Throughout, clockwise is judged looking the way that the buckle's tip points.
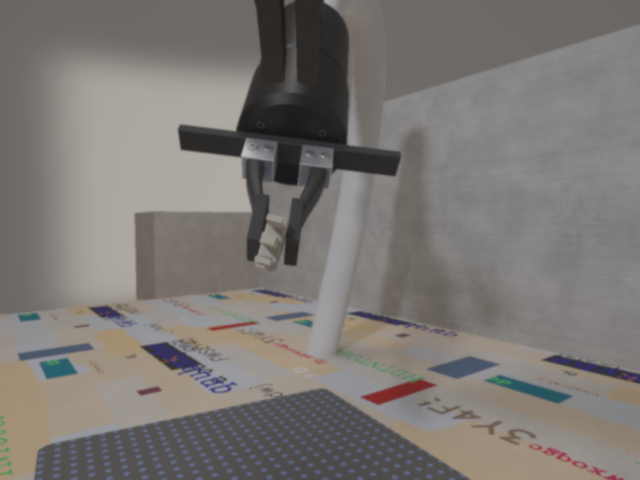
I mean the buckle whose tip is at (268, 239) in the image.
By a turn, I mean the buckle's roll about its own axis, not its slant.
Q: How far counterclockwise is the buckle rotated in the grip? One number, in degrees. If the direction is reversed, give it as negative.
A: 9

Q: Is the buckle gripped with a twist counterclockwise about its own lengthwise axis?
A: yes
